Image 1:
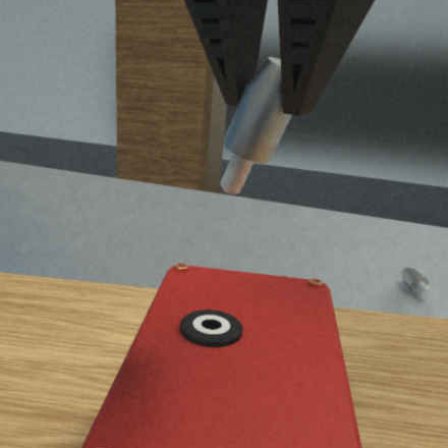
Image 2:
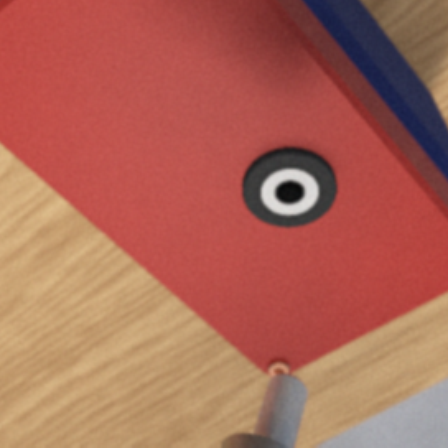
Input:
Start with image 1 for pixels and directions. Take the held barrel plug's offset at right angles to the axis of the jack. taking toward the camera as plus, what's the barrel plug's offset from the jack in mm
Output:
+2.9 mm
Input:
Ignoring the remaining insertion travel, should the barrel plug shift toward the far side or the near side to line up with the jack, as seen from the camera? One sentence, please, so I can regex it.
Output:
It should shift toward the far side.
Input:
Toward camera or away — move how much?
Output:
2.9 mm away from the camera.
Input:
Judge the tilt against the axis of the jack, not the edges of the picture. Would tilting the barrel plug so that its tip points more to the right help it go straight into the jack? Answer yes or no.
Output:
yes
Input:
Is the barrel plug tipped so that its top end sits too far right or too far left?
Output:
right
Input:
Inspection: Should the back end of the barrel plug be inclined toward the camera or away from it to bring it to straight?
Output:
The back end should be inclined 9° away from the camera.
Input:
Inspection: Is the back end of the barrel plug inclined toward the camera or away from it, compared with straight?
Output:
The back end is inclined 9° toward the camera.
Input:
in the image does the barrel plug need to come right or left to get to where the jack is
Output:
left
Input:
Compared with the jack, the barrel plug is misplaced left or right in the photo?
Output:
Right
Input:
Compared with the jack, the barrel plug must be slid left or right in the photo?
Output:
Left
